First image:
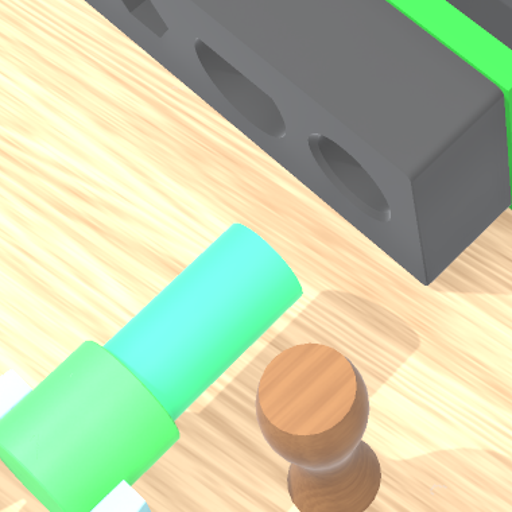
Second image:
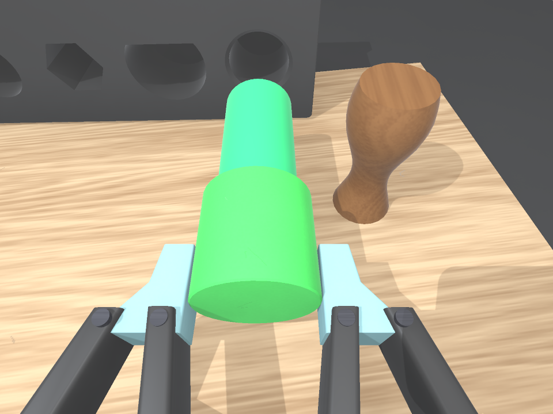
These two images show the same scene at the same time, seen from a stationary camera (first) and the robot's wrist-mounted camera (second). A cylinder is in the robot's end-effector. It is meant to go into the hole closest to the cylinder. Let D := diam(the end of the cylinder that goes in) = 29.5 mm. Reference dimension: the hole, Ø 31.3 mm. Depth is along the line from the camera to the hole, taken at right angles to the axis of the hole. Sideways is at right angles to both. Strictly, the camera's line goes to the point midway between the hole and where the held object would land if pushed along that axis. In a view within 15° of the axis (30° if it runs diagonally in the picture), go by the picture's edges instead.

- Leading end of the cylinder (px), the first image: (267, 259)
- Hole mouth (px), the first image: (349, 177)
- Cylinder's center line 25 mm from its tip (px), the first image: (205, 319)
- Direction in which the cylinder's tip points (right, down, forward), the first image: [0.66, -0.63, 0.42]
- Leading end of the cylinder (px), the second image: (259, 108)
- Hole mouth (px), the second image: (258, 64)
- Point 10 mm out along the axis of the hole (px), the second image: (258, 75)
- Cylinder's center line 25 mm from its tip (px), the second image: (258, 146)
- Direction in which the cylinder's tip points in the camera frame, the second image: [-0.02, -0.82, 0.58]
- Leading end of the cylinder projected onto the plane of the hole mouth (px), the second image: (261, 65)
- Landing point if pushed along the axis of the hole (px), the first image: (352, 180)
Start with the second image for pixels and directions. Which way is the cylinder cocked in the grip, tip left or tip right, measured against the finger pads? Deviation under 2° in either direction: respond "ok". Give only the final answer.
ok
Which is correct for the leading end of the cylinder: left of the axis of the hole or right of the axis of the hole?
Right
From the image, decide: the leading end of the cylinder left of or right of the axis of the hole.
Right
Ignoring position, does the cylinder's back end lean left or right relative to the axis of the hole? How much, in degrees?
1° right
